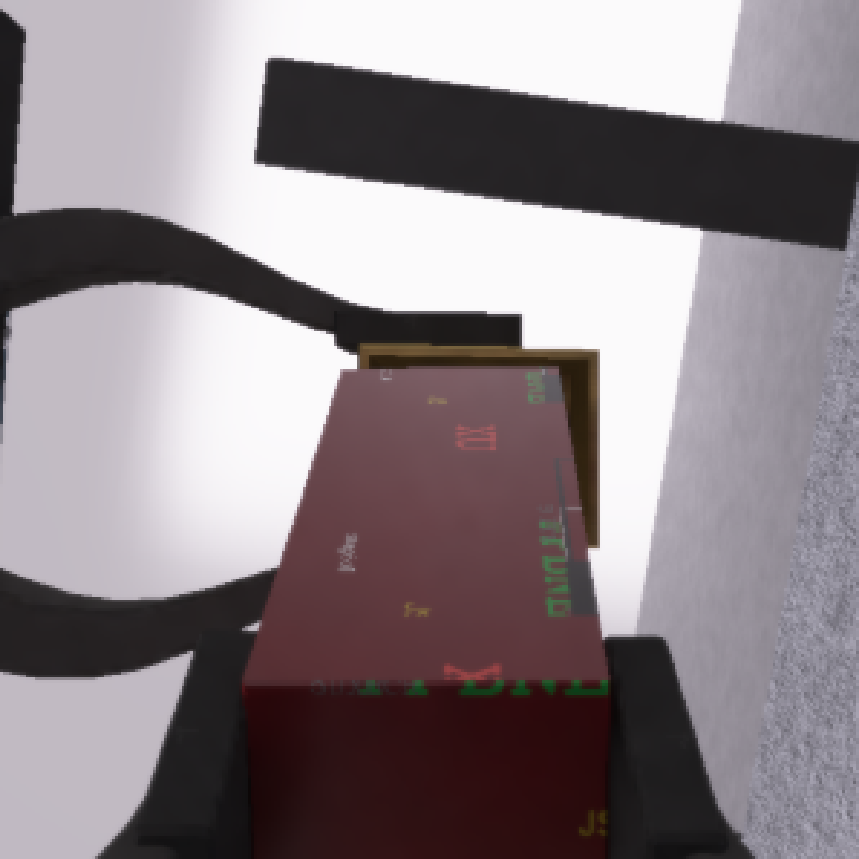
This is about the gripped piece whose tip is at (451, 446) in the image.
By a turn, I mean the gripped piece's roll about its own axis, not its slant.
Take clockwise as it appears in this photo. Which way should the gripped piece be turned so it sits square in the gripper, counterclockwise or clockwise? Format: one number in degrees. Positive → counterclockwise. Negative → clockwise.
-2
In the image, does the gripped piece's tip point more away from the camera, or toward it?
away
